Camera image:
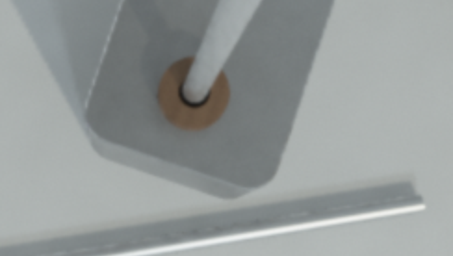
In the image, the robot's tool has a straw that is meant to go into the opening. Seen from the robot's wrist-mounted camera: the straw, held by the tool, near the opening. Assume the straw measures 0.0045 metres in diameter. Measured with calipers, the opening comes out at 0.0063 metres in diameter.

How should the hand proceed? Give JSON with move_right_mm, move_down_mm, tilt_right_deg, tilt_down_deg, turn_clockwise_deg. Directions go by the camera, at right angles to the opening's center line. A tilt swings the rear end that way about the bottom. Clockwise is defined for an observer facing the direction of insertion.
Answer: {"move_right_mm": 0.1, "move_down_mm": 0.0, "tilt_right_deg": 0, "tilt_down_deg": 0, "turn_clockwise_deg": 0}
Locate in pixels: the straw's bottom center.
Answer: (194, 90)
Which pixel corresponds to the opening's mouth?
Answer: (194, 92)
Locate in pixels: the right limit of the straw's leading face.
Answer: (206, 90)
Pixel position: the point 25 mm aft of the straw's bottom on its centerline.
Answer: (204, 70)
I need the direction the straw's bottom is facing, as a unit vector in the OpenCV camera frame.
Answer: [-0.06, 0.02, 1.00]
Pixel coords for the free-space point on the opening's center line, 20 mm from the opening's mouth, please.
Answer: (202, 76)
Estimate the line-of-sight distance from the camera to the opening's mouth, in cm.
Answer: 23.0 cm
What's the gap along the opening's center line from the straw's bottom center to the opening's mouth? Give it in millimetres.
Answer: Can't tell exactly when looking along the axis: probably 0 to 13 mm. A side view would help.
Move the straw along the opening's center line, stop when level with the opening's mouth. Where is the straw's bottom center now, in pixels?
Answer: (194, 91)
